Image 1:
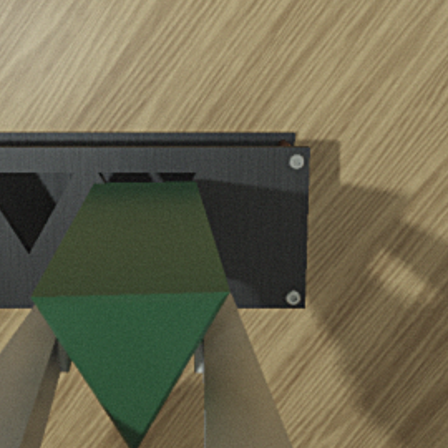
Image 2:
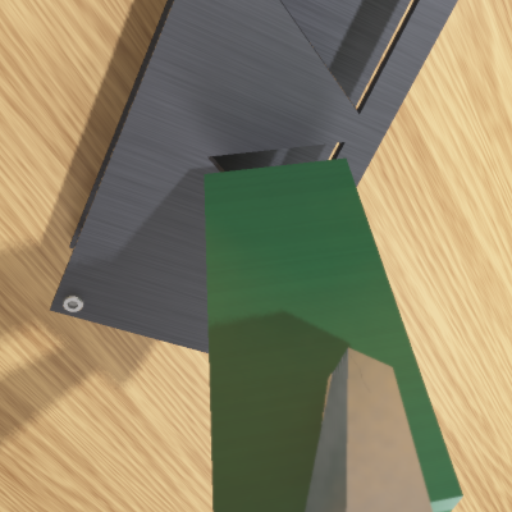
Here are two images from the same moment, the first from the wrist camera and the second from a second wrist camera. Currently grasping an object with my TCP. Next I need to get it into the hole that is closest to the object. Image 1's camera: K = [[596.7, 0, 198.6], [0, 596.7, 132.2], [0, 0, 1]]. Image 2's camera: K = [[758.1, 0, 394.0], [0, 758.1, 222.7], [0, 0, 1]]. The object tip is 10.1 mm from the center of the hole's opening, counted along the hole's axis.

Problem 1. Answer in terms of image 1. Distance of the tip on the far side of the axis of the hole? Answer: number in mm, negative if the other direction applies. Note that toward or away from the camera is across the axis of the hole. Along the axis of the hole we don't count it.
1
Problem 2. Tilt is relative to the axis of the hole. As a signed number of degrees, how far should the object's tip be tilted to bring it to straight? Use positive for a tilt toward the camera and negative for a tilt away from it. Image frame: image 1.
+4°
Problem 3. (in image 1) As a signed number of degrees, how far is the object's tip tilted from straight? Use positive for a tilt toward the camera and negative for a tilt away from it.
-4°
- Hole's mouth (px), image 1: (147, 200)
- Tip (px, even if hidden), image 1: (145, 210)
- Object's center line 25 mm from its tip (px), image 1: (143, 227)
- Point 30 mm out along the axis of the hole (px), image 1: (140, 222)
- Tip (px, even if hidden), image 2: (279, 198)
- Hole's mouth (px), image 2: (281, 184)
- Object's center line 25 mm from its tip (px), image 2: (288, 247)
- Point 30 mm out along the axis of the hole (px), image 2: (290, 233)
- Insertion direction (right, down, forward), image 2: [-0.21, -0.48, 0.85]
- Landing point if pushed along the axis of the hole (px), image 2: (276, 183)
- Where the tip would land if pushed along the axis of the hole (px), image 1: (147, 203)
